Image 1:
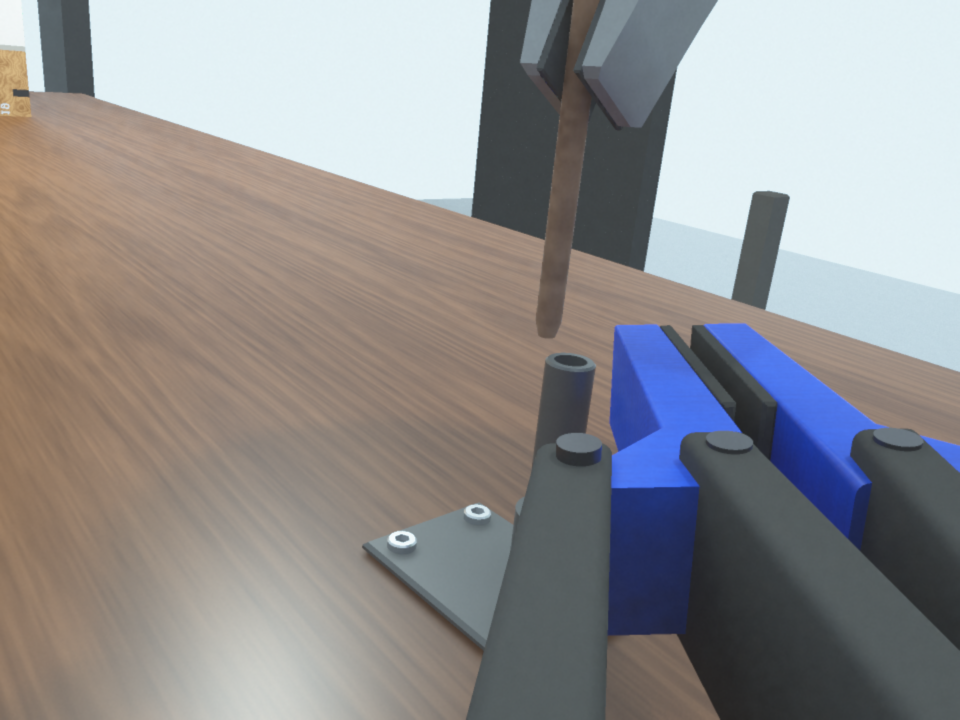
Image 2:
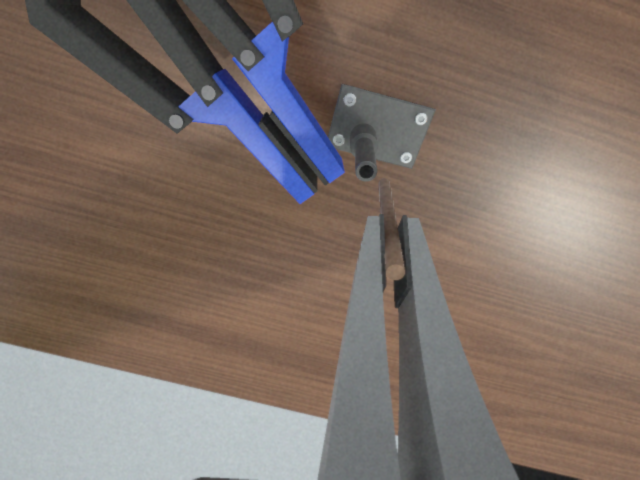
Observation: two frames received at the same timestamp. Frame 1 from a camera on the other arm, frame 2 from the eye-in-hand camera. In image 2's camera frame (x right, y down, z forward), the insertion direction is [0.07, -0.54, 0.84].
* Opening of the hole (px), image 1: (570, 360)
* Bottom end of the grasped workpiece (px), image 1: (546, 335)
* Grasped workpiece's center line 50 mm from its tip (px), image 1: (585, 31)
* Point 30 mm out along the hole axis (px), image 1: (595, 182)
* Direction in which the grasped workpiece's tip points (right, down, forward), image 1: [-0.08, 0.91, 0.40]
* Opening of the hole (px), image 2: (366, 171)
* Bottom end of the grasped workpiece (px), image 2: (384, 181)
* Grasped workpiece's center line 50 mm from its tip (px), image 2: (392, 245)
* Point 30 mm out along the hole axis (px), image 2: (369, 207)
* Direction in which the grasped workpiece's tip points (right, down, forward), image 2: [0.10, -0.48, 0.87]
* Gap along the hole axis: 2.0 mm
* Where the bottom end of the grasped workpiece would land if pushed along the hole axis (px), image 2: (383, 179)
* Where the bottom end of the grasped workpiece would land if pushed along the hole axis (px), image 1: (545, 346)

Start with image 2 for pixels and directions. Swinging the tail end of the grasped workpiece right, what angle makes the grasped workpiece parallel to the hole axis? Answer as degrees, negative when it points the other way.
1

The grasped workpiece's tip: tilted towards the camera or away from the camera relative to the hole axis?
Away

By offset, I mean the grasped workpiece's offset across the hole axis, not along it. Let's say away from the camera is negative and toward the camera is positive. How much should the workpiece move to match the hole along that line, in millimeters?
+4.4 mm

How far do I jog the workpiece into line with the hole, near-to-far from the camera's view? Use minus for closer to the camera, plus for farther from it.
-4.4 mm

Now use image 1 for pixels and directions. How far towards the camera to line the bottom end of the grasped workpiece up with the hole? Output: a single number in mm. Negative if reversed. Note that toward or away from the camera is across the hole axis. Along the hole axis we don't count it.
6.0

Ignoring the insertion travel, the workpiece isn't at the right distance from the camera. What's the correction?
Bring it closer to the camera.
